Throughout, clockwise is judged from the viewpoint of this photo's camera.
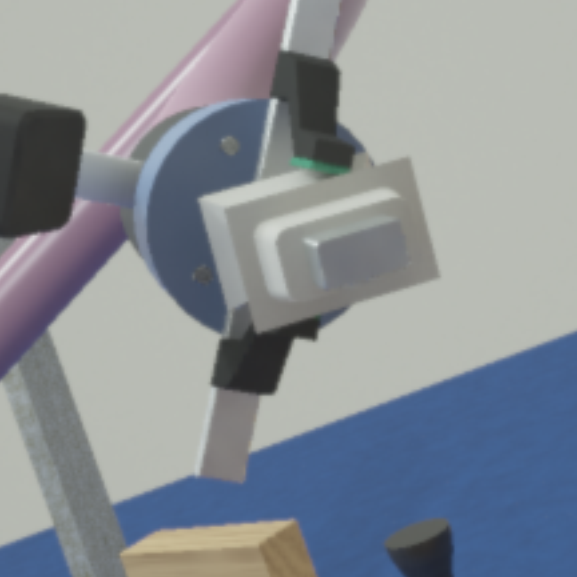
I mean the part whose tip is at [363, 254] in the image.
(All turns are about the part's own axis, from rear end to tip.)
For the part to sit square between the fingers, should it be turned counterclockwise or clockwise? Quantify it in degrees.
clockwise, 26 degrees

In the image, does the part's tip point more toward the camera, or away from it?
toward

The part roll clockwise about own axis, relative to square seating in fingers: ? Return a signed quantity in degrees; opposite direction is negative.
-26
